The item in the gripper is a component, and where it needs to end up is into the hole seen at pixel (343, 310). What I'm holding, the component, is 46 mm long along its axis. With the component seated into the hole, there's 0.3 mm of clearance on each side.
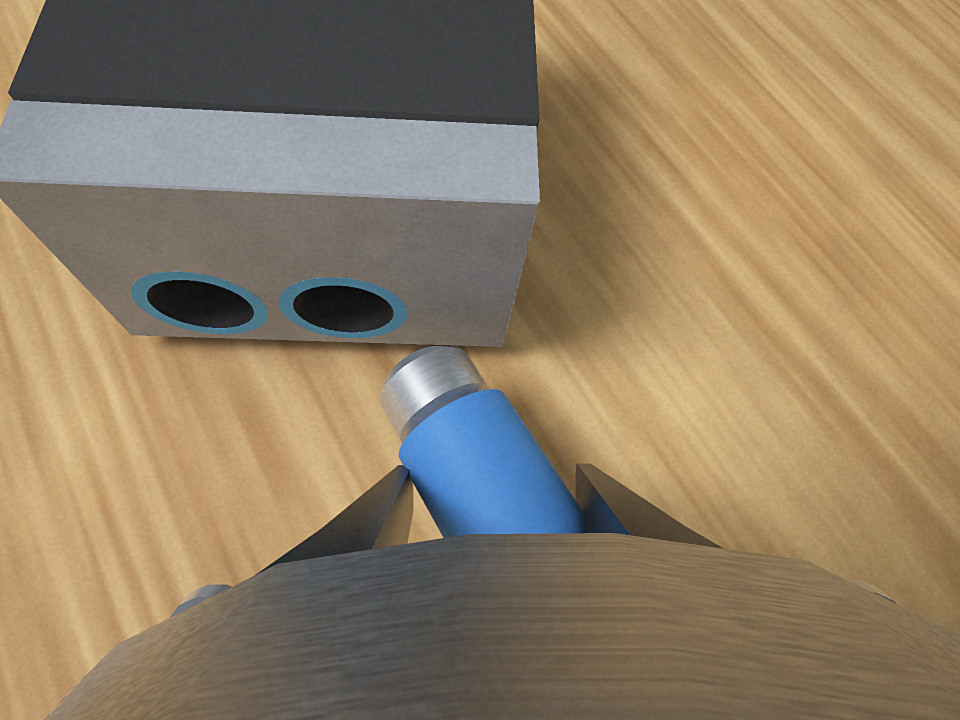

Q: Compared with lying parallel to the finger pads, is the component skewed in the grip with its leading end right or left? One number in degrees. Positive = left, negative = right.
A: 30.0
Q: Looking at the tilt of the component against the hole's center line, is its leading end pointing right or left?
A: left
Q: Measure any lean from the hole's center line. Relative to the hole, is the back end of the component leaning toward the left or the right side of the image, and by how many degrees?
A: Toward the right side, 29.5 degrees
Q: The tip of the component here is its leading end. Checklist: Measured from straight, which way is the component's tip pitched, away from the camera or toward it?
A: The tip is pitched 9.4° away from the camera.
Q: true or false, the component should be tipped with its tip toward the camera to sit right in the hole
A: true
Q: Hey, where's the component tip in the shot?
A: (417, 368)
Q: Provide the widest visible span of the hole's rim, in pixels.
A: 101 px
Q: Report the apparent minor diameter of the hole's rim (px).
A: 46 px
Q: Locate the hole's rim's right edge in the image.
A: (393, 314)
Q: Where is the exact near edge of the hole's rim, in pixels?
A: (342, 285)
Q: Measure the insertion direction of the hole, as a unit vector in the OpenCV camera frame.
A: [0.01, -0.91, 0.41]
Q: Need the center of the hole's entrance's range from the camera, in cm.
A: 12.9 cm
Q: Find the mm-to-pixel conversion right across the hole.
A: 5.1
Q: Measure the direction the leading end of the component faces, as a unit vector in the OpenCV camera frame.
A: [-0.50, -0.76, 0.41]
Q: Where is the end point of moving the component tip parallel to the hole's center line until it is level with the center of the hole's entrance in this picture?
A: (419, 312)
